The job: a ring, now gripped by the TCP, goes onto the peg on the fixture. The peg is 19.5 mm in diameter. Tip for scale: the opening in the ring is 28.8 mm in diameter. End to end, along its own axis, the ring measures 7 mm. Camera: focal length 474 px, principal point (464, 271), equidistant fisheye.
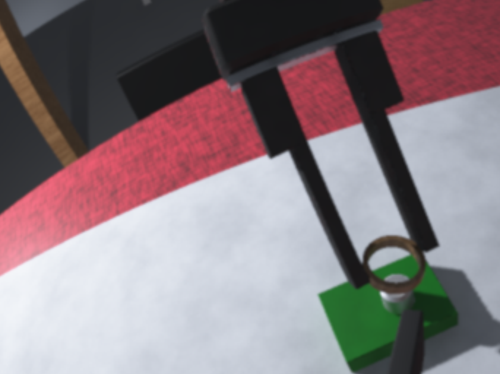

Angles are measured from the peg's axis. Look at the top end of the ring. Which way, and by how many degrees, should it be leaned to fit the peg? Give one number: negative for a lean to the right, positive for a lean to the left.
+11°
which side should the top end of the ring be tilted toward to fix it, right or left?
left
